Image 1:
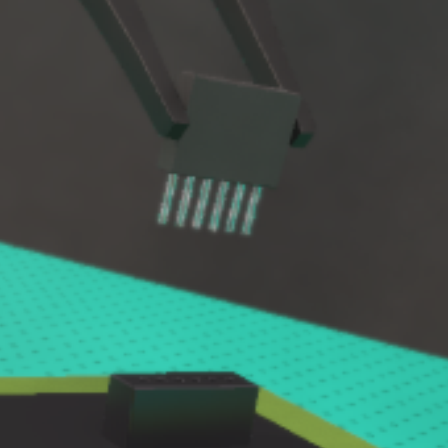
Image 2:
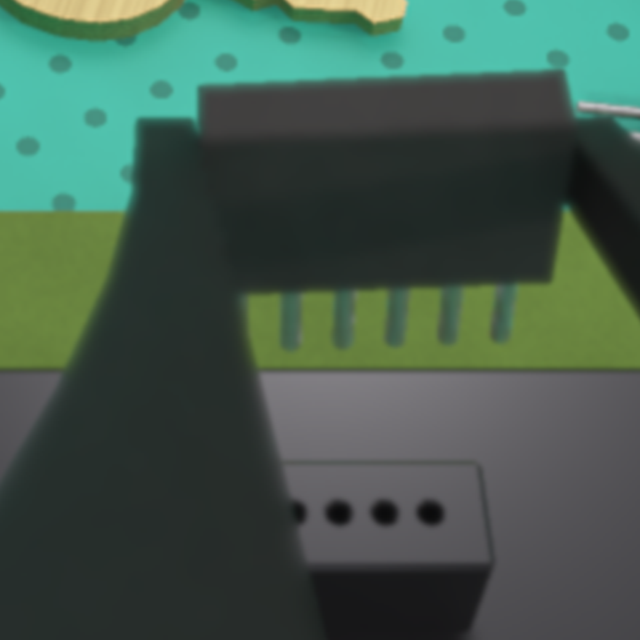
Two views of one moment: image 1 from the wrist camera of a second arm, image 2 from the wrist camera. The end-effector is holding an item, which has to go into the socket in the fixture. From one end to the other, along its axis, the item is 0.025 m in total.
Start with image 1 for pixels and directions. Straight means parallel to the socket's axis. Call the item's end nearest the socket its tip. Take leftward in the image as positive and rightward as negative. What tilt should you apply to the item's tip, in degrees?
-5.1°
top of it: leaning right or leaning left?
right
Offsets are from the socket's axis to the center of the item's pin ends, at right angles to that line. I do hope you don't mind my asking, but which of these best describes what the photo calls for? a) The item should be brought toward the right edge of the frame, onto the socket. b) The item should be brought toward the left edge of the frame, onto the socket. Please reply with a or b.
a
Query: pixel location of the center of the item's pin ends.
[204, 228]
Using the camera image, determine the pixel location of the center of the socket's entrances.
[185, 378]
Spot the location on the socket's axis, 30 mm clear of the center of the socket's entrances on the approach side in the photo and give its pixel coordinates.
[214, 210]
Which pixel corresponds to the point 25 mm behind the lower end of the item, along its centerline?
[242, 82]
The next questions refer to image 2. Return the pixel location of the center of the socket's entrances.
[315, 512]
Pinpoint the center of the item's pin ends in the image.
[368, 339]
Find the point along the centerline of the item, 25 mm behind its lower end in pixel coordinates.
[384, 102]
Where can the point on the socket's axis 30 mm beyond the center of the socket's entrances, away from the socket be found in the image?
[358, 306]
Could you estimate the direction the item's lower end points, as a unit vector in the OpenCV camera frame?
[0.07, 0.69, 0.72]
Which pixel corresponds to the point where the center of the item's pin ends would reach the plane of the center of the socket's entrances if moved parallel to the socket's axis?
[329, 520]
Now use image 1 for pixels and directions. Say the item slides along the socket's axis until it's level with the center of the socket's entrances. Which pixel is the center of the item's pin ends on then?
[179, 377]
